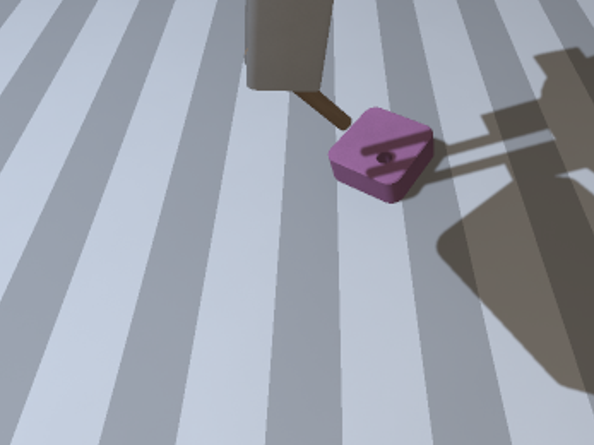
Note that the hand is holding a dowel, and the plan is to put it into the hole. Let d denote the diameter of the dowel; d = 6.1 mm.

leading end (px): [345, 123]
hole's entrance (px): [384, 157]
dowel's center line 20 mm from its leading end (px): [310, 94]
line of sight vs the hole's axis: 42°
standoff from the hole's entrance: 26 mm
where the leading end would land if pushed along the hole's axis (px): [356, 168]
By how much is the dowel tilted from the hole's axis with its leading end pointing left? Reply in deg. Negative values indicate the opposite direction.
-28
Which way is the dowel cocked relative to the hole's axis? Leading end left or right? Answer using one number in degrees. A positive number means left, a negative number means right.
-28
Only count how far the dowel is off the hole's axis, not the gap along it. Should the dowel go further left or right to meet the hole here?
right
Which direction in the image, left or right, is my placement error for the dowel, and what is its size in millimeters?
Left, 12 mm
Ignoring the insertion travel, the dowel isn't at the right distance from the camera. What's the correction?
Move it farther from the camera.
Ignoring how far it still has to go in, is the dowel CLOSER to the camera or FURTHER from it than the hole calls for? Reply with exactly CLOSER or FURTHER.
CLOSER
